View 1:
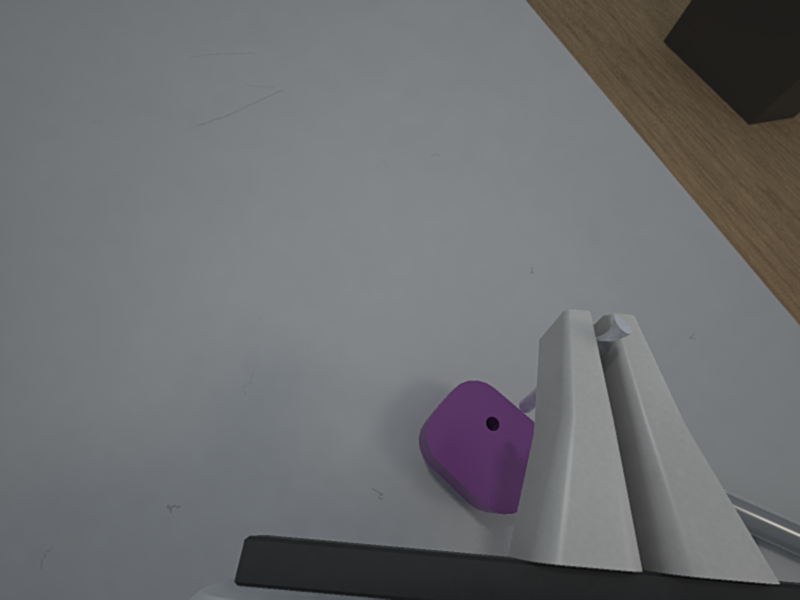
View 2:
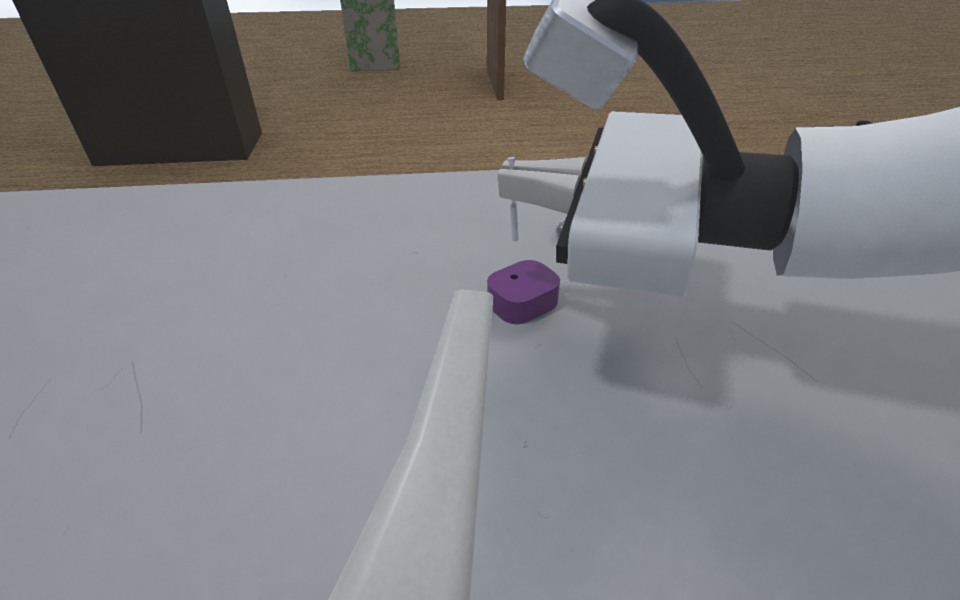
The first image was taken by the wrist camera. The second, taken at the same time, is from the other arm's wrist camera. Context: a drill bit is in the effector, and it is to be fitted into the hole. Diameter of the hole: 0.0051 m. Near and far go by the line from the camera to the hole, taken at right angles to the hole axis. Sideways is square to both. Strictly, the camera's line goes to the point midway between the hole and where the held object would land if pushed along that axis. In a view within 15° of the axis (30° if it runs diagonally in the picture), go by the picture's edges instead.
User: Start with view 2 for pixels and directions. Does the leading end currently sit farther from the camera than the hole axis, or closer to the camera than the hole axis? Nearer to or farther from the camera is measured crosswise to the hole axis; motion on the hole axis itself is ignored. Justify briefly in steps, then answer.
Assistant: View 2: leading end at [515, 239], hole at [514, 276]
View 1: leading end at [525, 406], hole at [492, 423]
Let g be the gap along the axis, d the offset away from view 2's camera, and s the offset to the right in view 2
s ≈ -0.4 mm
In view 2 it looks 21.9 mm out along the axis: 0.8 g + 0.6 d = 21.9
In view 1 it looks 10.9 mm out along the axis: 0.37 g + 0.89 d - 0.25 s = 10.9
Solving: g = 26.6 mm, d = 1.1 mm
=> farther
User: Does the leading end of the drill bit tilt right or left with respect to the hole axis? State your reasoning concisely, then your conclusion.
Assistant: Leading end at [515, 239]
50 mm back along its center line: [511, 163]
If it were straight, that would be at [518, 161]
The difference has a component of 7.1 px left
At about 1.88 px/mm, that's 7.1 / 1.88 = 3.8 mm
Its rear end leans asin(3.8 / 50) = 4° that way, so its leading end points right
=> right
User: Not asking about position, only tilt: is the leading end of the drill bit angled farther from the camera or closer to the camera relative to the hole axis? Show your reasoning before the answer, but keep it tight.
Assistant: If it were straight, the drill bit would be seen about 57° from end-on
It's seen about 54° from end-on
Its rear end leans 57 - 54 = 3° closer to the camera, so its leading end points farther from the camera
=> farther
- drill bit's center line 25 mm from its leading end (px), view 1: [558, 378]
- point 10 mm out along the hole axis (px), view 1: [502, 418]
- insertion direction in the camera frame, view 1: [-0.12, 0.46, 0.88]
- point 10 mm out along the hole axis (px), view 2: [514, 263]
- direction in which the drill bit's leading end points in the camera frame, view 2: [0.08, 0.74, 0.67]
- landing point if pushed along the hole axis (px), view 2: [513, 275]
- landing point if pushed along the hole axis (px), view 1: [495, 422]
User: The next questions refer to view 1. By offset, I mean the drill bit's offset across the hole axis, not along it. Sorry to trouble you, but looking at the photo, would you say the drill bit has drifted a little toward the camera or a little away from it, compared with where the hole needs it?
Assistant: away
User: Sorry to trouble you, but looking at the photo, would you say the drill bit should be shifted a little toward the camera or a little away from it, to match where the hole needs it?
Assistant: toward
